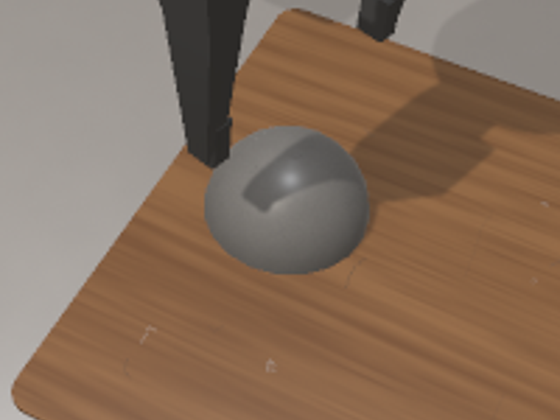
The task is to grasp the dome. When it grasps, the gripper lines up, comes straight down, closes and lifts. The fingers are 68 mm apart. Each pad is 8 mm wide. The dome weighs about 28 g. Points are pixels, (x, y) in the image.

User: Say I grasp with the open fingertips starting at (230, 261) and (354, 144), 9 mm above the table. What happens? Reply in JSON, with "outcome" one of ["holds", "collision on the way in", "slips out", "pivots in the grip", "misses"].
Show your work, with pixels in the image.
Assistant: Way in: clear.
The fingers overlap it by 19 mm from their tips.
Width at the pads: 52 mm
Once gripped, the pads press on it about 20° from head-on.
Weight: about 28 g
Center of mass: (288, 188), 4 mm horizontally from the middle of where it's gripped
The pads can hold that.
Answer: {"outcome": "holds"}
